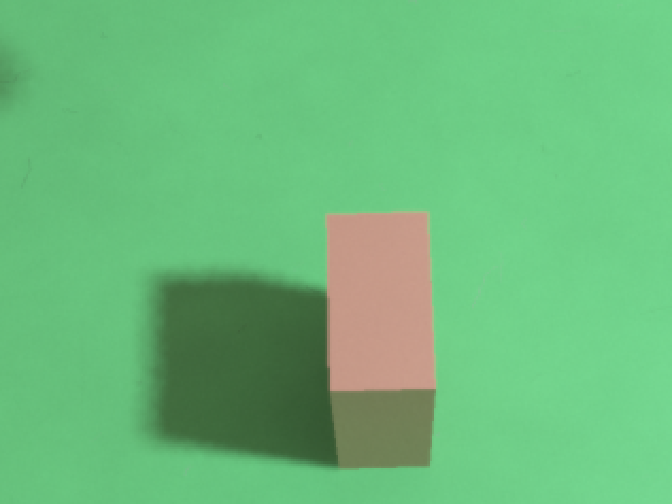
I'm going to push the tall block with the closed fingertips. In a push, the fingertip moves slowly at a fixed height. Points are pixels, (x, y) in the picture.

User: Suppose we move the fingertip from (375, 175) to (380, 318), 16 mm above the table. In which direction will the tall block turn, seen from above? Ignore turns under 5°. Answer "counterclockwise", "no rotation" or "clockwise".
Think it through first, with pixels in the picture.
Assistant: In the picture, it goes mostly down.
The center of mass is at (381, 347). Projected to the push's height, it's at (381, 371).
The push's line passes through the center of mass.
Pushing down, through the center of mass, slides it with almost no turn.
Answer: no rotation
